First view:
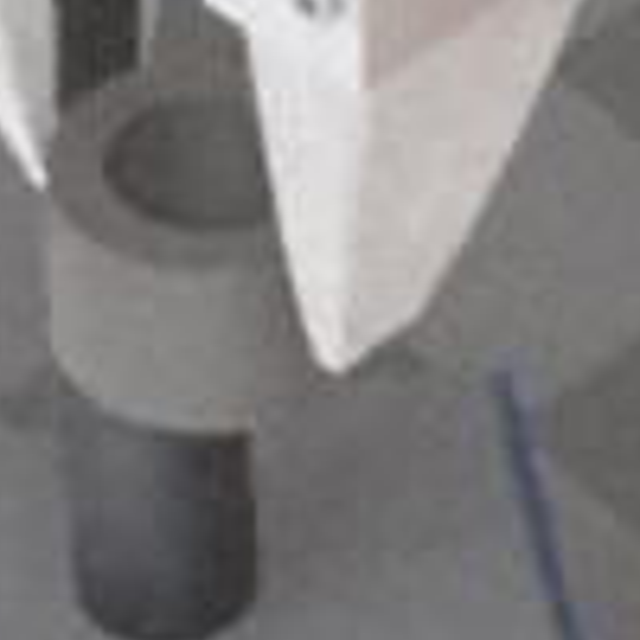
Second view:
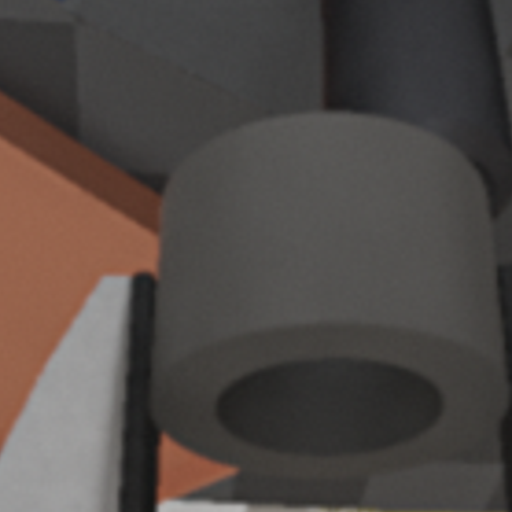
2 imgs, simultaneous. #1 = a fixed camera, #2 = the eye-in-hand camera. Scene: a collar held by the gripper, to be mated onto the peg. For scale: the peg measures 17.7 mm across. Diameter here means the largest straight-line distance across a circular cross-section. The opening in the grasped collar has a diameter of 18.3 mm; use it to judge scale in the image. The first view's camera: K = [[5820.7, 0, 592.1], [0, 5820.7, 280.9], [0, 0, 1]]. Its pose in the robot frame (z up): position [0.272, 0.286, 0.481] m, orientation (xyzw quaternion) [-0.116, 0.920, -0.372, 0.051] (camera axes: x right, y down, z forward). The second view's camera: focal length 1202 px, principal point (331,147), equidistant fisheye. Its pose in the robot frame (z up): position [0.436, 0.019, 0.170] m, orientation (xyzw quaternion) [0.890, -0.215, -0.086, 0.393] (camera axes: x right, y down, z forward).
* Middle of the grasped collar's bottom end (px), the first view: (208,324)
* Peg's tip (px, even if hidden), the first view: (140,287)
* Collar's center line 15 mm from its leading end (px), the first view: (207,199)
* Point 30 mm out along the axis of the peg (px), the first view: (118,48)
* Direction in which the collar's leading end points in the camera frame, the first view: [-0.04, 0.74, 0.67]
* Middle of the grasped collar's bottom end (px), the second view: (324,213)
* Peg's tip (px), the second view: (423,202)
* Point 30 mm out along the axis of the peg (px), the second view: (447,508)
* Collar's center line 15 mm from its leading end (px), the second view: (328,364)
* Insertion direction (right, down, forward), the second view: [-0.02, -0.74, 0.68]
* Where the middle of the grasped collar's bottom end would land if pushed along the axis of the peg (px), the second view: (324,202)
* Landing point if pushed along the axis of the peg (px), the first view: (209,334)
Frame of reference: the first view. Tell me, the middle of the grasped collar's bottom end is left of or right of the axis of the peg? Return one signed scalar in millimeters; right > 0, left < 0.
5.8
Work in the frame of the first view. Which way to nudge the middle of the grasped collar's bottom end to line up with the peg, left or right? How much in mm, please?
Left, 5.8 mm
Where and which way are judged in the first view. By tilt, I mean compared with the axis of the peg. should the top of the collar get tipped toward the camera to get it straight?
yes
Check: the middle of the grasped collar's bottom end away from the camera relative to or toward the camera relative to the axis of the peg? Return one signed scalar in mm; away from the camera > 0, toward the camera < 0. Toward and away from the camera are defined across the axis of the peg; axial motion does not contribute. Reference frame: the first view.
-6.7
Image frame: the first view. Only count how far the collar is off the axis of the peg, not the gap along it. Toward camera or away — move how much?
6.7 mm away from the camera.
